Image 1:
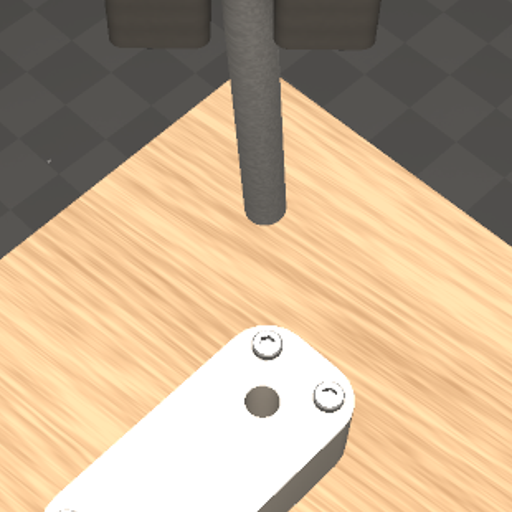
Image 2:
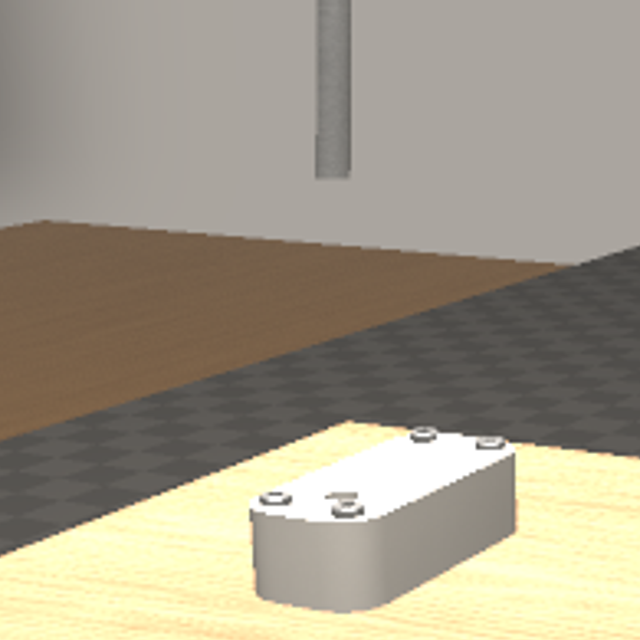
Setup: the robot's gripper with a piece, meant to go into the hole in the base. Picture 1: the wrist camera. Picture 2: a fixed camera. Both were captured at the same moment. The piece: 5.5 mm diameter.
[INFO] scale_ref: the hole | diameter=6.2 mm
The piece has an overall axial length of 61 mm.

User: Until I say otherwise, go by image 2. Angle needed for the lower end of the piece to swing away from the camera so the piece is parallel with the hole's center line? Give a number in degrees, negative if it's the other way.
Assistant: 5
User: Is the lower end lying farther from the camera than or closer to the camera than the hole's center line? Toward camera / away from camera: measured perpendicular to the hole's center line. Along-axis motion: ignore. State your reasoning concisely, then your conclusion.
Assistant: Image 2: lower end at x=333, y=178, hole at x=342, y=496
Image 1: lower end at x=265, y=207, hole at x=262, y=401
Let g be the gap along the axis, d the offset away from image 2's camera, and s the offset to the right in image 2
s ≈ 1.2 mm
In image 2 it looks 51.4 mm out along the axis: 0.96 g + 0.28 d = 51.4
In image 1 it looks 25.6 mm out along the axis: 0.45 g - 0.89 d + 0.09 s = 25.6
Solving: g = 53.9 mm, d = -1.4 mm
Answer: closer
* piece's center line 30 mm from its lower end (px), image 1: x=253, y=60
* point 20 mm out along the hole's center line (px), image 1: x=265, y=344
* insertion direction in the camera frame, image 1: [0.01, 0.46, 0.89]
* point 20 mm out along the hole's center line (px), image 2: x=336, y=382
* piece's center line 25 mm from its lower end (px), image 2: x=334, y=18
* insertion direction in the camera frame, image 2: [0.00, 0.95, 0.32]
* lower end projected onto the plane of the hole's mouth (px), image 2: x=349, y=498
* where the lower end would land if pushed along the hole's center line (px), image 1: x=256, y=393
